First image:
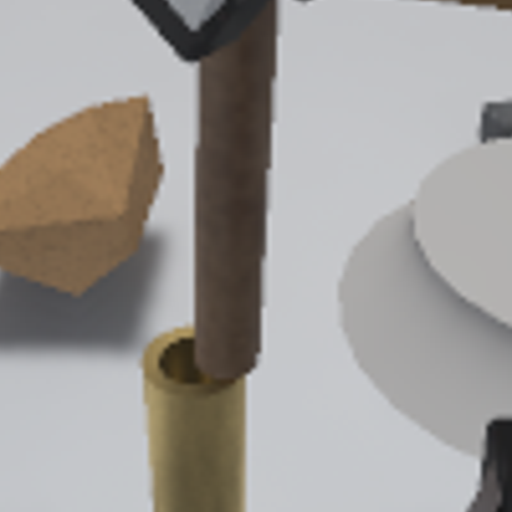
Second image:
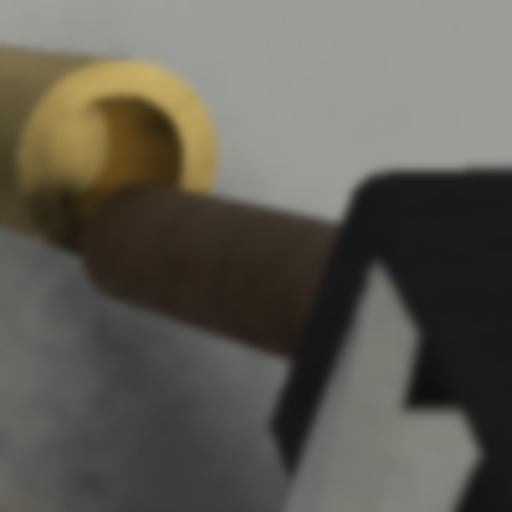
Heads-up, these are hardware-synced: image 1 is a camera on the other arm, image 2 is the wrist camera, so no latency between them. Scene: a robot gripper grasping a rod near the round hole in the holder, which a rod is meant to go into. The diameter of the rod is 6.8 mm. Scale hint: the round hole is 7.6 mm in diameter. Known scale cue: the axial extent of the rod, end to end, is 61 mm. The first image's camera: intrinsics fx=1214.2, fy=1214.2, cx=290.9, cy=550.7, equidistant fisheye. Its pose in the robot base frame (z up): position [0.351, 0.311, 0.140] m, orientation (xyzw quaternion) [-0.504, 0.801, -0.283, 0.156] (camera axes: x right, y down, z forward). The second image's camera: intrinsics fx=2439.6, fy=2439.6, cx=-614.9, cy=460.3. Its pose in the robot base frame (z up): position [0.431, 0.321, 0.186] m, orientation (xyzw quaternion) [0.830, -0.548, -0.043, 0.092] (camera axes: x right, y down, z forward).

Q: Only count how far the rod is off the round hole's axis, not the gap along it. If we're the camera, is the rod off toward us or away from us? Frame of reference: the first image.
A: toward us
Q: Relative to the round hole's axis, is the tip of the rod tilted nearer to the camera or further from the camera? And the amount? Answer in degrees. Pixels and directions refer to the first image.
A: 2° nearer
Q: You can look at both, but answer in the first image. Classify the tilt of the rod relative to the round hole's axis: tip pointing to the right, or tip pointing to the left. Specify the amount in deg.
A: 1° left
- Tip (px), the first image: [226, 357]
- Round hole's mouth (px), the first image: [193, 360]
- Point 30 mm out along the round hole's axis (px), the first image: [187, 122]
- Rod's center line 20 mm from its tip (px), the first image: [231, 197]
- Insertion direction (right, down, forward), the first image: [-0.04, 0.61, 0.79]
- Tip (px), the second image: [140, 243]
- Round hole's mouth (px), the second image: [117, 162]
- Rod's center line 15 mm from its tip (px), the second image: [255, 275]
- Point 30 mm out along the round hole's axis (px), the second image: [340, 218]
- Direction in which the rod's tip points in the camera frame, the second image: [-0.07, -0.19, 0.98]
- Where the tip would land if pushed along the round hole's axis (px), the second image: [124, 238]
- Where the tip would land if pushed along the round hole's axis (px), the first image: [227, 375]
